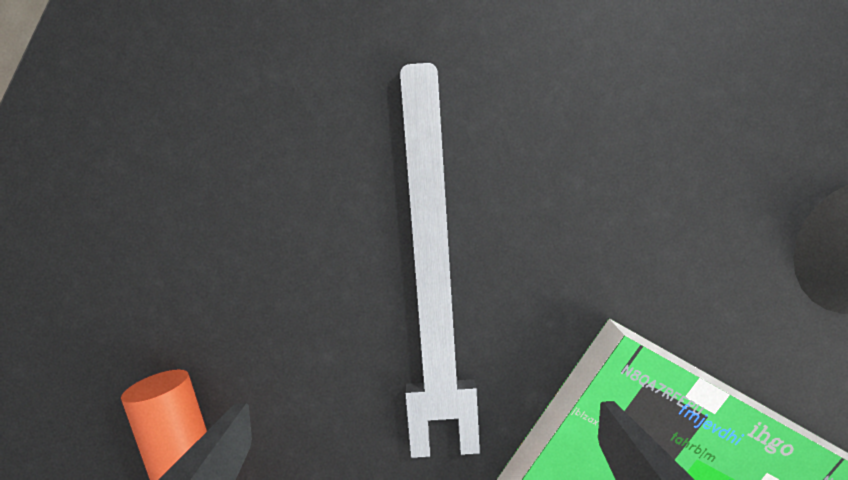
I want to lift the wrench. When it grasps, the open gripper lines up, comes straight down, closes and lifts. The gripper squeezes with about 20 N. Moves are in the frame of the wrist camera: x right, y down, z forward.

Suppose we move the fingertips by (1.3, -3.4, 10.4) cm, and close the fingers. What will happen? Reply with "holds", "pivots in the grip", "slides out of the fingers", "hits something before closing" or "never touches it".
holds
